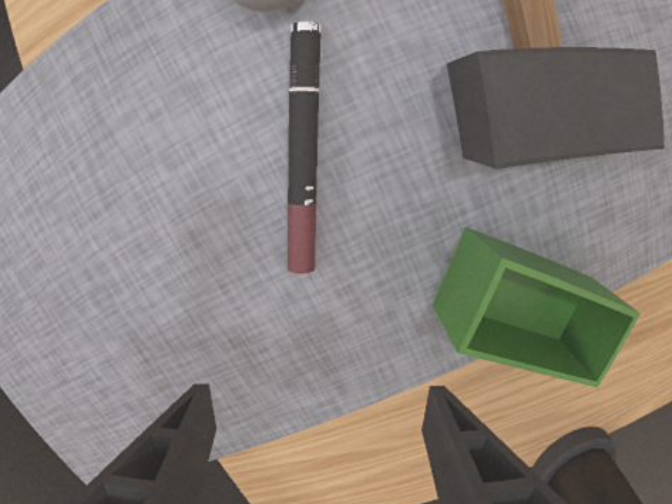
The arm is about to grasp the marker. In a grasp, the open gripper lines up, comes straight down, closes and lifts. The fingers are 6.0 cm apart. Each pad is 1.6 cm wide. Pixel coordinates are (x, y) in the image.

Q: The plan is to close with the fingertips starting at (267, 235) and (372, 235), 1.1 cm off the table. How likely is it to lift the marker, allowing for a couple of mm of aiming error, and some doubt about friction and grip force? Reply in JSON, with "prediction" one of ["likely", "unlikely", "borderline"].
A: {"prediction": "borderline"}
